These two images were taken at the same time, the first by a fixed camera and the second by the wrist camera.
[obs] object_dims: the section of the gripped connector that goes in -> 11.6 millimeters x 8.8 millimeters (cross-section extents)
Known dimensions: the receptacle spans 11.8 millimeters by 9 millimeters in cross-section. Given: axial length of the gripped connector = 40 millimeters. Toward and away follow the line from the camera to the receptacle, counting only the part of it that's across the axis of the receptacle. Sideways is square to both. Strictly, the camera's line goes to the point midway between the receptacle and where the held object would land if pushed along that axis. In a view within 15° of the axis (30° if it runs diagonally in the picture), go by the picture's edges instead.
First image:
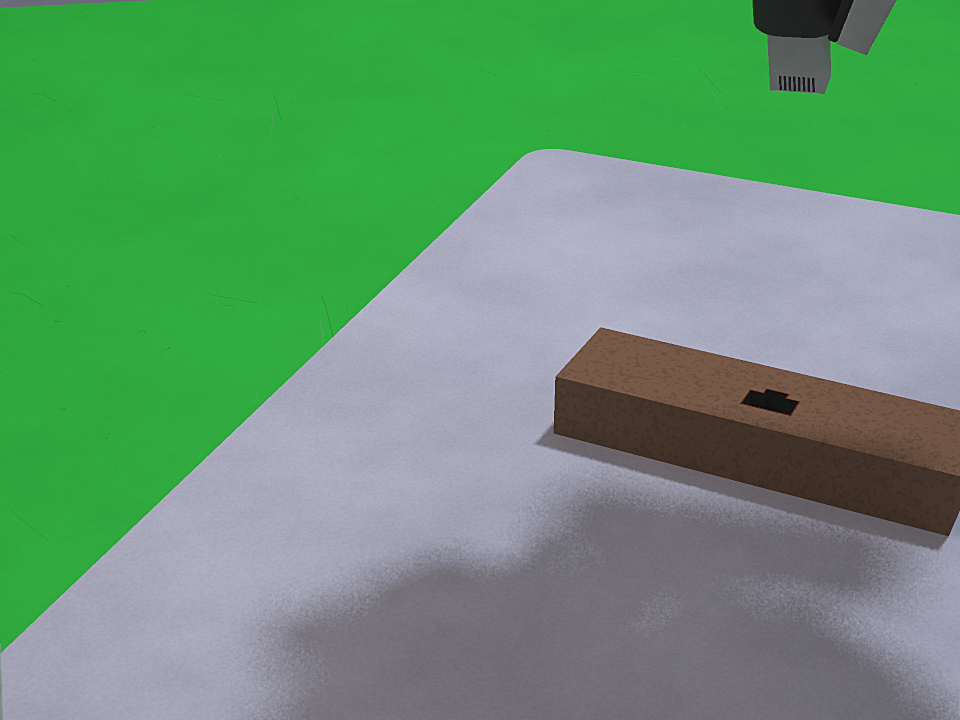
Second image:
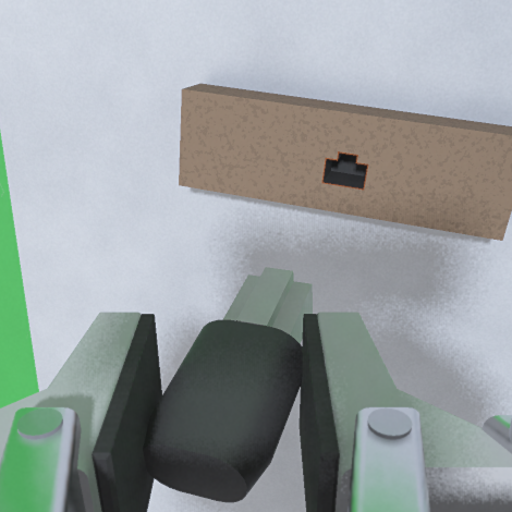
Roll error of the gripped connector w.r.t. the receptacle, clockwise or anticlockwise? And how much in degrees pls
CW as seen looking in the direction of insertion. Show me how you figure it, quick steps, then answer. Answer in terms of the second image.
Across its tip, its midline runs from (250, 288) to (312, 298)
Matched to the receptacle, that would run from (250, 286) to (312, 300)
So it's rolled about 5° anticlockwise
Answer: Anticlockwise, 5°
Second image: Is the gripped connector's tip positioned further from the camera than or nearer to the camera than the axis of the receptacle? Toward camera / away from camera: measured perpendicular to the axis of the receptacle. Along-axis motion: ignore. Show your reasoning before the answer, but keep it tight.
The second image: tip at (281, 293), receptacle at (344, 173)
The first image: tip at (800, 84), receptacle at (770, 402)
Let g be the gap along the axis, d the offset away from the second image's camera, and s the offset to the right in the second image
s ≈ 1.2 mm
In the second image it looks 23.1 mm out along the axis: 0.26 g + 0.97 d - 0.01 s = 23.1
In the first image it looks 67.7 mm out along the axis: 0.86 g - 0.41 d - 0.3 s = 67.7
Solving: g = 80.2 mm, d = 2.3 mm
Answer: Further
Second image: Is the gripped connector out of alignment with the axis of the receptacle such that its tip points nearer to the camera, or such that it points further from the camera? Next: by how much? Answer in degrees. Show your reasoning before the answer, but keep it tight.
If it were straight, the gripped connector would be seen about 27° from end-on
It's seen about 42° from end-on
Its back end leans 42 - 27 = 15° further from the camera, so its tip points nearer to the camera
Answer: Nearer, 15°
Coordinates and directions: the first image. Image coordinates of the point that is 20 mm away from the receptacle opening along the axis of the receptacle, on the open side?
(778, 328)
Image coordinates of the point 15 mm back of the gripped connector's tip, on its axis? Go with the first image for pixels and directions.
(798, 22)
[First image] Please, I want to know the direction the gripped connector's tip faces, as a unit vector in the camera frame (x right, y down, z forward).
[0.15, 0.74, 0.66]
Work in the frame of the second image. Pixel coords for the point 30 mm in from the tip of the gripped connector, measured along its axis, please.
(219, 419)
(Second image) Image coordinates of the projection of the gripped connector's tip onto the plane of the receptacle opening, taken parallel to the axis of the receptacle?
(343, 184)
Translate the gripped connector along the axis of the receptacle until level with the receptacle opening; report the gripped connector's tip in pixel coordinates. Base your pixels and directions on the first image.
(766, 408)
